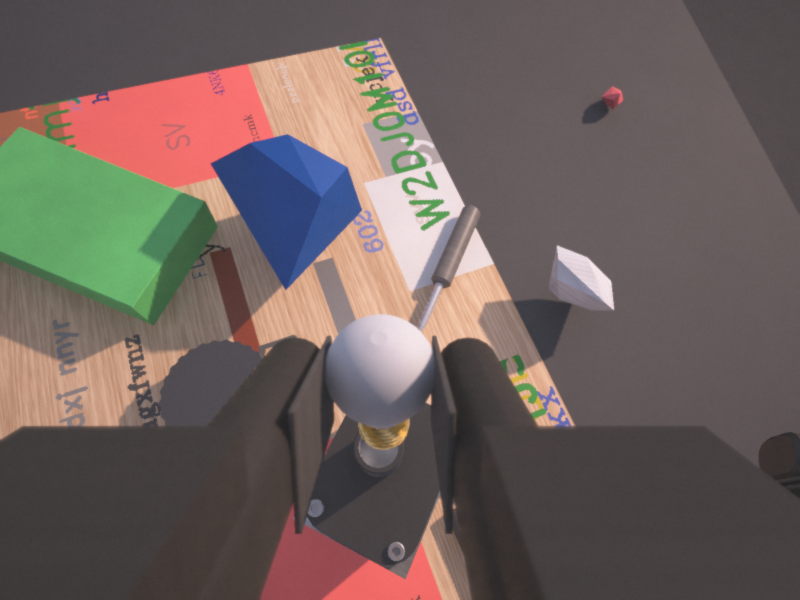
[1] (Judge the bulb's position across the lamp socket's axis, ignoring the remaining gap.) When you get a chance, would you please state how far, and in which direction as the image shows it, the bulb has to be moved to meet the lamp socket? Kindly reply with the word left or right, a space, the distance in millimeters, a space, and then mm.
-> left 2.4 mm
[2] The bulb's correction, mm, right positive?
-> -2.4 mm
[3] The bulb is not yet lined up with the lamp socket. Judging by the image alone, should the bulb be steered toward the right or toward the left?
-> Toward the left
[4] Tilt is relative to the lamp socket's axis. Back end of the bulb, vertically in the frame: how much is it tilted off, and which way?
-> 15.9°, up
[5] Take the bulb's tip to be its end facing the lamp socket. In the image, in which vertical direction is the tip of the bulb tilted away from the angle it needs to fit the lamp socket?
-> Down
